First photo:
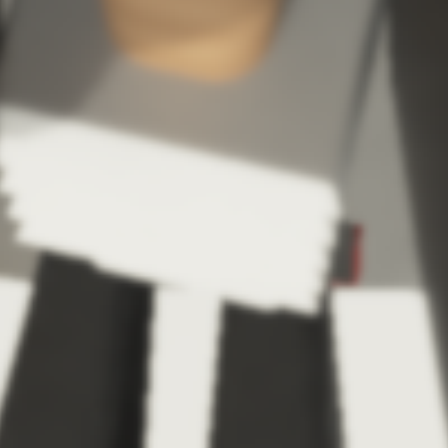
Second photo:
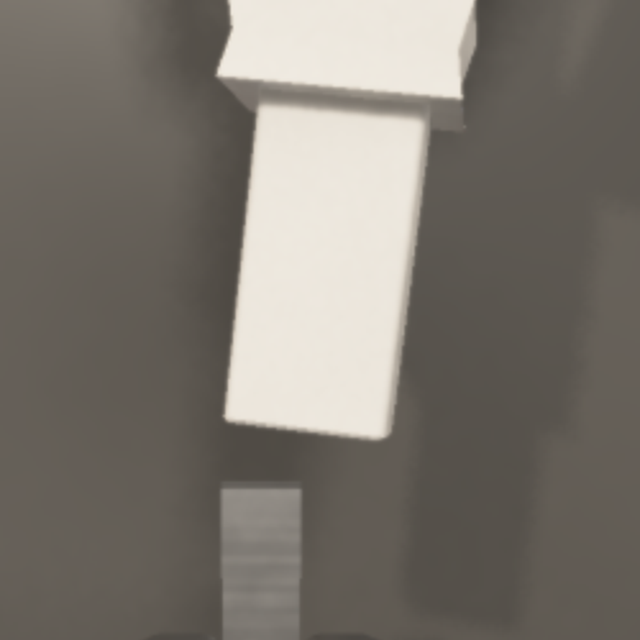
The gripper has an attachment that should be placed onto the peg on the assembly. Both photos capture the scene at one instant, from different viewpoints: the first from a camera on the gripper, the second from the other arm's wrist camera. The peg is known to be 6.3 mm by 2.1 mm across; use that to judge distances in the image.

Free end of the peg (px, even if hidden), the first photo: (155, 204)
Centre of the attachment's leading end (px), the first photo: (199, 227)
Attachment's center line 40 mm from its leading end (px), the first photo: (196, 73)
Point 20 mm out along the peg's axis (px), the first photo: (107, 189)
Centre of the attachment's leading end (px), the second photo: (309, 429)
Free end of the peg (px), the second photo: (261, 485)
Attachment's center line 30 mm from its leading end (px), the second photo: (357, 22)
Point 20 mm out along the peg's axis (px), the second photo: (261, 226)
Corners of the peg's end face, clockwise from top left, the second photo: (221, 481), (300, 481), (301, 488), (221, 488)
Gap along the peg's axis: 4.9 mm
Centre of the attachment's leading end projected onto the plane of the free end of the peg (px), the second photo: (308, 490)
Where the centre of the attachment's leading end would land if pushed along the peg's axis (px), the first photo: (209, 230)
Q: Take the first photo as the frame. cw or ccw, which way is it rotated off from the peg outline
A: cw
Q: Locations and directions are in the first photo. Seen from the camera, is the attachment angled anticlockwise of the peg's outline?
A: No
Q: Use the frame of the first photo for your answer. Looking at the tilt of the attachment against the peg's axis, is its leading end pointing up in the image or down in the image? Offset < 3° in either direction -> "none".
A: Down
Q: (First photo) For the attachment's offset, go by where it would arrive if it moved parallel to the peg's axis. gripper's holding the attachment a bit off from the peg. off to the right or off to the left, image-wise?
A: to the right
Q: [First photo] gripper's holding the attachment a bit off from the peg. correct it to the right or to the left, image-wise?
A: to the left
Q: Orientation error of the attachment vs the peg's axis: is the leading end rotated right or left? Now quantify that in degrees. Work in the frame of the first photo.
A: Left, 7°
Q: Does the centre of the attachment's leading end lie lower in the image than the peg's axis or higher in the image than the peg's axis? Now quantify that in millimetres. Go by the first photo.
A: Lower, 1.7 mm
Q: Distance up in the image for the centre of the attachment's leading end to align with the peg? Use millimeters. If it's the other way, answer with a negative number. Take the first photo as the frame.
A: 1.7
